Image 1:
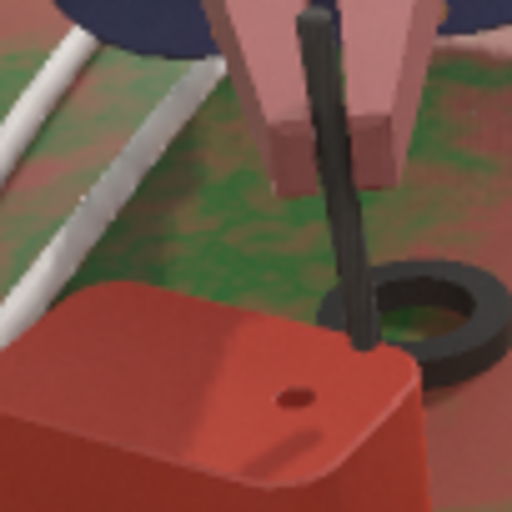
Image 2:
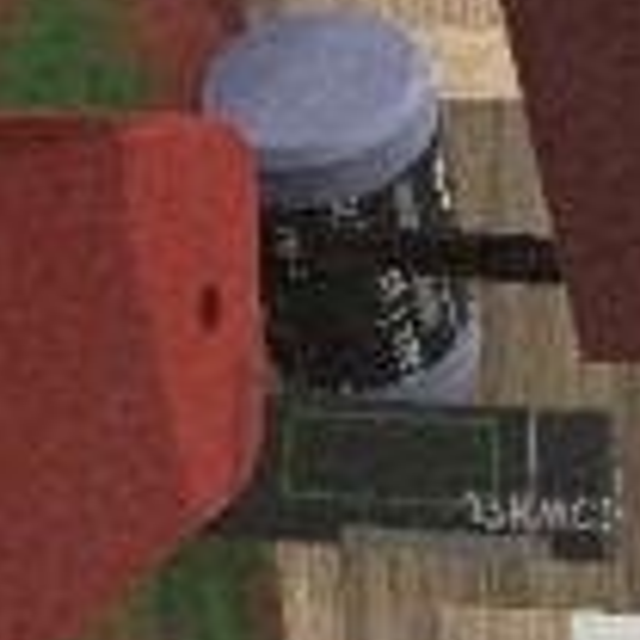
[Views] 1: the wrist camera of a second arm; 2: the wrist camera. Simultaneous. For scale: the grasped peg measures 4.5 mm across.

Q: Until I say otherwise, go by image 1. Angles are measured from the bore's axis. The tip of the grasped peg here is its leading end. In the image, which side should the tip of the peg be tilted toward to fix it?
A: Left
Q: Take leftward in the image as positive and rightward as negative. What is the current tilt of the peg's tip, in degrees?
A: -3°
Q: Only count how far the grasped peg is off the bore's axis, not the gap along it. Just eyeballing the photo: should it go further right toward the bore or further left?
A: It should go further left.
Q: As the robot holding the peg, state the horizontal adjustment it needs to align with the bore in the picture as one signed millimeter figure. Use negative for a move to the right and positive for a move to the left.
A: +10.4 mm
